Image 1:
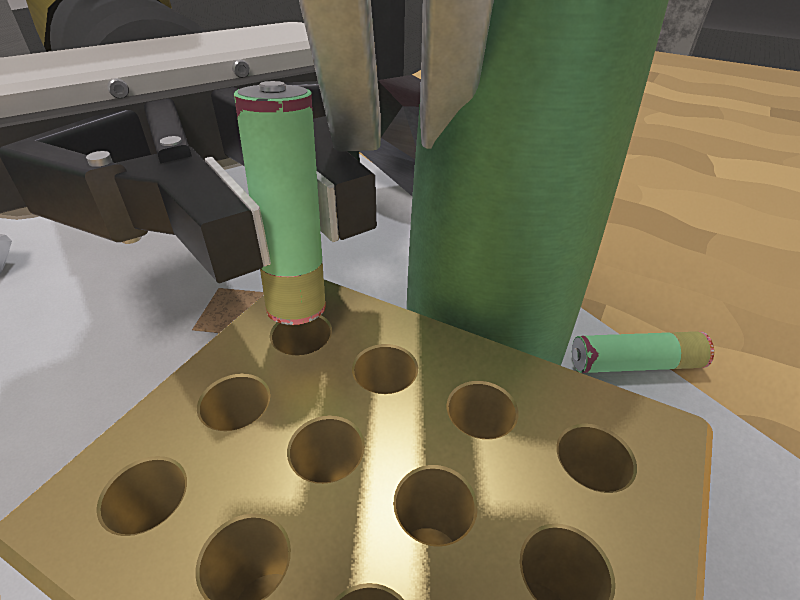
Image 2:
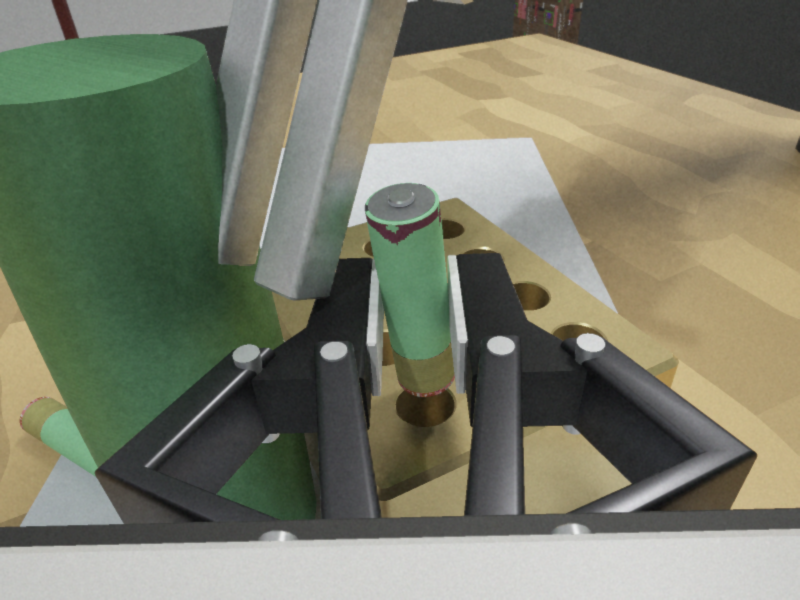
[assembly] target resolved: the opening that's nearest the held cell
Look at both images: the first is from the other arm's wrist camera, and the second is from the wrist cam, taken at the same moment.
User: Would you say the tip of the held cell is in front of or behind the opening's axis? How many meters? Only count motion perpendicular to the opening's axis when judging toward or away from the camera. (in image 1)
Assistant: 0.0008 m in front
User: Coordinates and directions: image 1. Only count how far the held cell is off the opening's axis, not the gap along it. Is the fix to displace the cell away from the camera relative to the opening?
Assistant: Yes
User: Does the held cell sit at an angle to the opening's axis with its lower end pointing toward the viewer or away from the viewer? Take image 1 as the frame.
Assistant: Toward
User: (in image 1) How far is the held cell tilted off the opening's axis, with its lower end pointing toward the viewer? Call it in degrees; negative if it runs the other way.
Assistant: 7
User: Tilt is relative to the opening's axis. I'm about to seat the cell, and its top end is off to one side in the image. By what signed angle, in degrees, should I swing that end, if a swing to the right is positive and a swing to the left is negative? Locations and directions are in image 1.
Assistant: -3°
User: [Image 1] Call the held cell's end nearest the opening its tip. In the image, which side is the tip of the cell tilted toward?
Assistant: Left
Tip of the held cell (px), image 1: (296, 308)
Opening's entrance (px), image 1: (301, 332)
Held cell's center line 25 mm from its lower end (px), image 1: (286, 213)
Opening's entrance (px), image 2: (425, 403)
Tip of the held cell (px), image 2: (426, 374)
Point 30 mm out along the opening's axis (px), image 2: (422, 308)
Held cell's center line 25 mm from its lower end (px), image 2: (415, 299)
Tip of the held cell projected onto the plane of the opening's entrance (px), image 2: (426, 400)
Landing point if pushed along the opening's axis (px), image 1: (300, 335)
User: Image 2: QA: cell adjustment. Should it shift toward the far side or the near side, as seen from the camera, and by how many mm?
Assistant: Near side, 0.7 mm
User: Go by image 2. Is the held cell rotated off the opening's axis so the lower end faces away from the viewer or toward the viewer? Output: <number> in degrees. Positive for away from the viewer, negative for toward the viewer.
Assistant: 6
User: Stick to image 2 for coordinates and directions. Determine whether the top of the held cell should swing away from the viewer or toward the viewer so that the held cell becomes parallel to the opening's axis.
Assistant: Away
